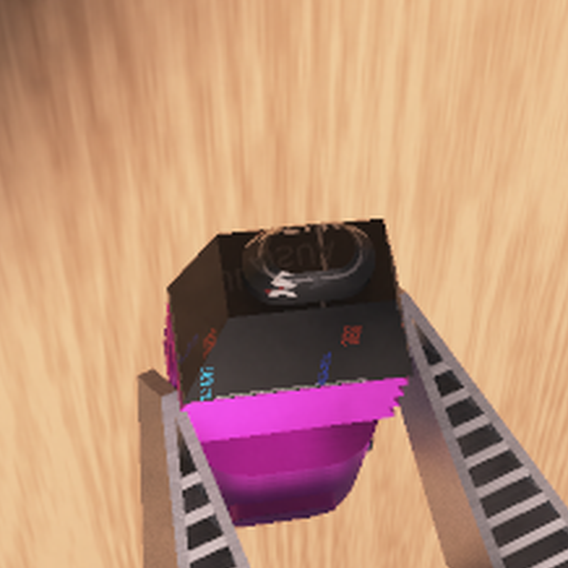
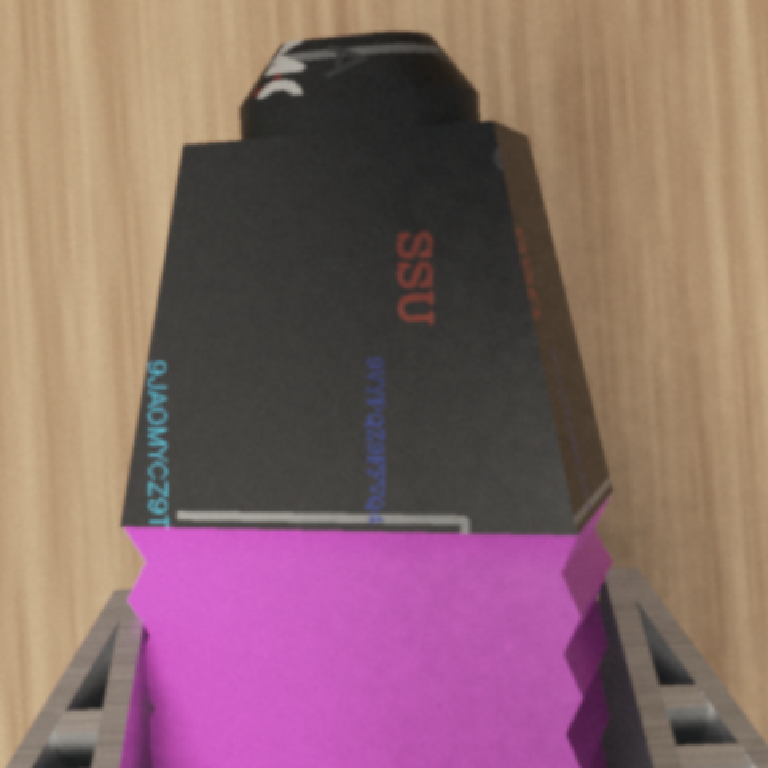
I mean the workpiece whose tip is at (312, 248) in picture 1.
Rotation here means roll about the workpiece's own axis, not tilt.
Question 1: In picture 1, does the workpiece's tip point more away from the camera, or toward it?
toward
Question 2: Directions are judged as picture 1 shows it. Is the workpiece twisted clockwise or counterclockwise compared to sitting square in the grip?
clockwise
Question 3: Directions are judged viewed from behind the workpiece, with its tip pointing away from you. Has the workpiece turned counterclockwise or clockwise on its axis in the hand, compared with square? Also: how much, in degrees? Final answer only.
counterclockwise, 18°
